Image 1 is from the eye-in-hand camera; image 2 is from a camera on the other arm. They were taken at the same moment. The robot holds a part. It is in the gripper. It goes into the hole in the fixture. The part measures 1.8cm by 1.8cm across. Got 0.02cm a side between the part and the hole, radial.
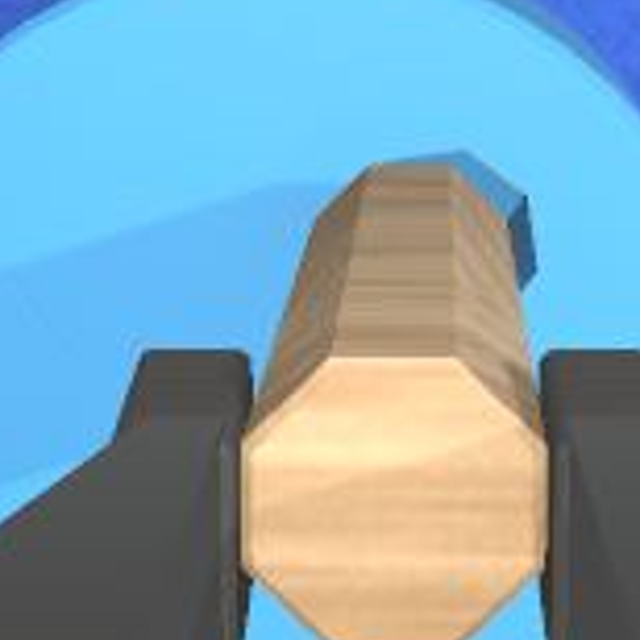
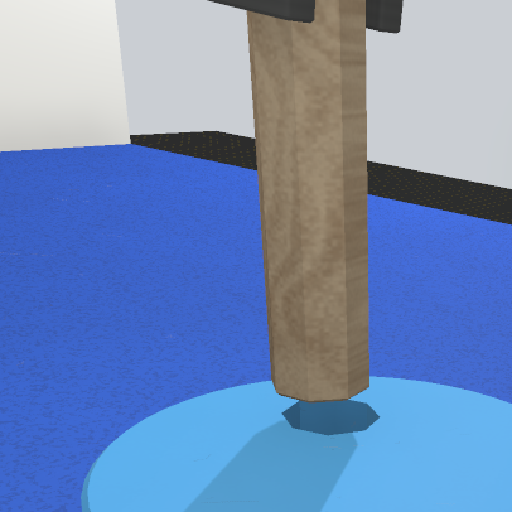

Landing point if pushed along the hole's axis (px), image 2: (321, 418)
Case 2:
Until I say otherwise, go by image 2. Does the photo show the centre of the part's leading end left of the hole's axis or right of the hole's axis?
Left
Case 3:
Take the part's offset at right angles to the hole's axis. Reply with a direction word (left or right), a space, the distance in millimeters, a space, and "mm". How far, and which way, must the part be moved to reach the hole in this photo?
right 2.1 mm
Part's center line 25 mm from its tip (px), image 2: (315, 260)
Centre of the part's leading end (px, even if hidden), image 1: (410, 257)
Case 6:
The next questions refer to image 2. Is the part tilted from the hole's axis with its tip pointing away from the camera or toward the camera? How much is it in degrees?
Toward, 1°
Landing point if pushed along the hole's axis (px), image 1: (410, 241)
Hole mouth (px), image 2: (331, 415)
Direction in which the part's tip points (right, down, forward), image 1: [0.02, -0.15, 0.99]
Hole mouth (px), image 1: (439, 246)
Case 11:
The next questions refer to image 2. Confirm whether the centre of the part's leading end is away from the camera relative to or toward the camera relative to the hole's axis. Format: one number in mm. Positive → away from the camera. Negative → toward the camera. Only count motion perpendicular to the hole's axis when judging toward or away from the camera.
-2.0
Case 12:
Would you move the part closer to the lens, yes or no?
No
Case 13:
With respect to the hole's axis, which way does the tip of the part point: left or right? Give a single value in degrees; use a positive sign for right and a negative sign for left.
1
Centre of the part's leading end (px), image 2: (320, 386)
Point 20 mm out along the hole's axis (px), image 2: (330, 321)
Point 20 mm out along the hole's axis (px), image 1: (440, 294)
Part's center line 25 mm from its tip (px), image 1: (406, 315)
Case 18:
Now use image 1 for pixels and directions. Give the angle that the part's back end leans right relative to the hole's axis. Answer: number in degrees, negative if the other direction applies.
0
